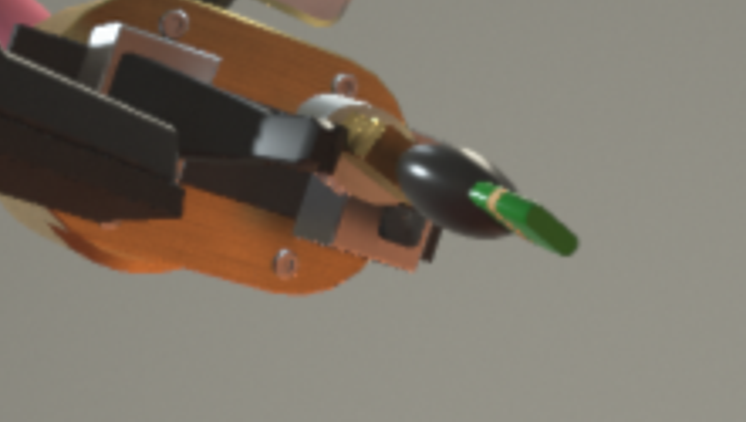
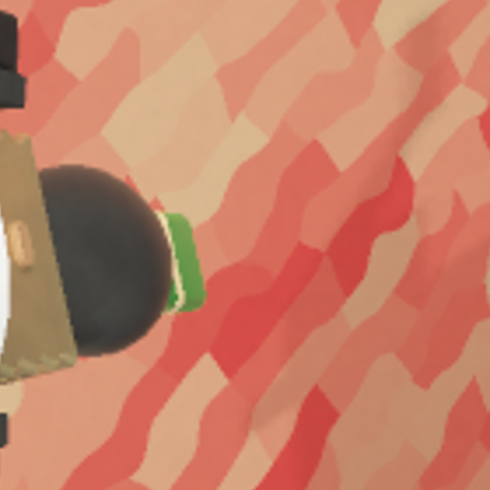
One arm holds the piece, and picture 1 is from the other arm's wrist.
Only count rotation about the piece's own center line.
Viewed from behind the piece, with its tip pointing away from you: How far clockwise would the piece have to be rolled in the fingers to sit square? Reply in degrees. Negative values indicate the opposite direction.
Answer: +17
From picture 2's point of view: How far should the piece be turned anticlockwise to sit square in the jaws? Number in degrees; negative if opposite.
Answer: -17
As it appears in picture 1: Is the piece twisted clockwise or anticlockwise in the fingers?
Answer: clockwise
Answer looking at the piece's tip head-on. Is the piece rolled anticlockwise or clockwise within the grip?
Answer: clockwise
